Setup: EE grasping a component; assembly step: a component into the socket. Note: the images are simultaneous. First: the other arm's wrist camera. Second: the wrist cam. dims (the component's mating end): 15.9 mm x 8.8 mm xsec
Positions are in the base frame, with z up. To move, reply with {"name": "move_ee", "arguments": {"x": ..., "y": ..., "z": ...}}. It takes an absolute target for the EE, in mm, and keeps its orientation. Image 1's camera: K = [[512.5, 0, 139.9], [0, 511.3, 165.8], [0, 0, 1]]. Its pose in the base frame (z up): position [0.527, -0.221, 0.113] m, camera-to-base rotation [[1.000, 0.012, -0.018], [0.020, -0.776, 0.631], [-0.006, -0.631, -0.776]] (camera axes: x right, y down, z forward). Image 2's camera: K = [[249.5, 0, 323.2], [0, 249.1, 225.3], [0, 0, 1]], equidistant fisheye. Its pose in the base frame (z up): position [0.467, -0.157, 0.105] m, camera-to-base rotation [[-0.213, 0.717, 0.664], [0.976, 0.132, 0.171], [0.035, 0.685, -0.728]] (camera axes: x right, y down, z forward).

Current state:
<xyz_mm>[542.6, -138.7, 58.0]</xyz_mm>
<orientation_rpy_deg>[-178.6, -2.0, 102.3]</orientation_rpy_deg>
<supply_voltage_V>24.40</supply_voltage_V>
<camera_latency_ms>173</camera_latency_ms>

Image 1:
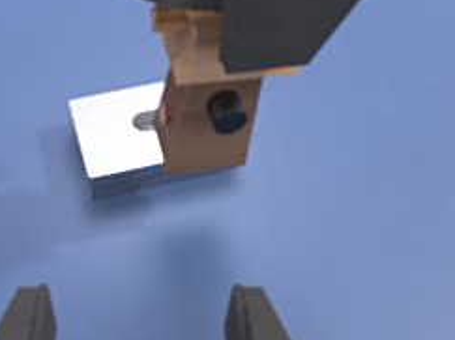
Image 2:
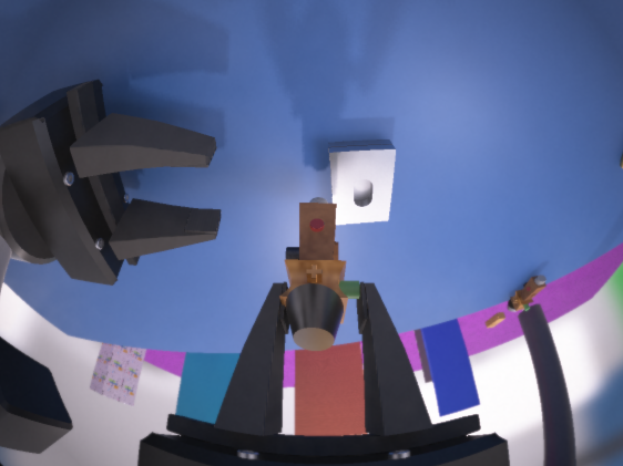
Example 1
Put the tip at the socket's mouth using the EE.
{"name": "move_ee", "arguments": {"x": 534.5, "y": -118.7, "z": 51.1}}

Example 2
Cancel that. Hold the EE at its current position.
{"name": "move_ee", "arguments": {"x": 542.6, "y": -138.7, "z": 58.0}}
